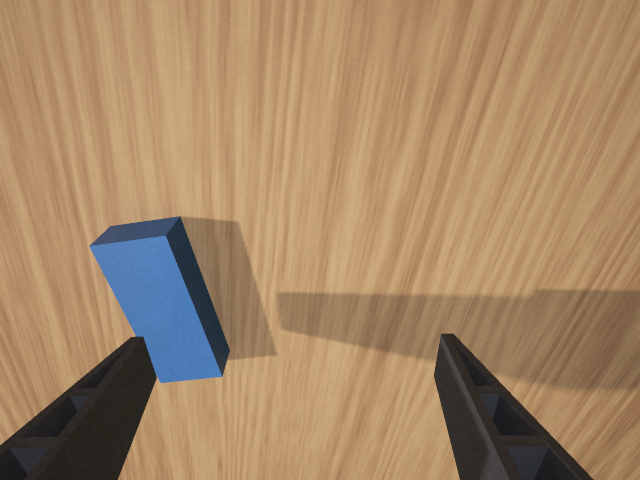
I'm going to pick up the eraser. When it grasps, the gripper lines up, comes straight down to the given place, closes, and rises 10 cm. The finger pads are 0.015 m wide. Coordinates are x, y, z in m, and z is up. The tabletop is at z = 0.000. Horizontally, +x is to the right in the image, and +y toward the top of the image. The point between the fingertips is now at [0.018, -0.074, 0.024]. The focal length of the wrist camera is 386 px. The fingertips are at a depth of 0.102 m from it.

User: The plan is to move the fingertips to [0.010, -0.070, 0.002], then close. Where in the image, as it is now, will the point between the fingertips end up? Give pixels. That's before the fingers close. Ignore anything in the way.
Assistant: [274, 294]

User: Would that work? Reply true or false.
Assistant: false

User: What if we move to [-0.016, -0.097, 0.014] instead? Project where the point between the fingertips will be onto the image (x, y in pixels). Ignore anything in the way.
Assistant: [191, 383]

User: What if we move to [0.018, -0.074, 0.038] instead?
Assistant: [288, 401]

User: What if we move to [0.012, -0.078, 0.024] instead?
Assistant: [273, 368]

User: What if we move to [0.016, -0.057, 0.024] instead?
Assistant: [284, 307]
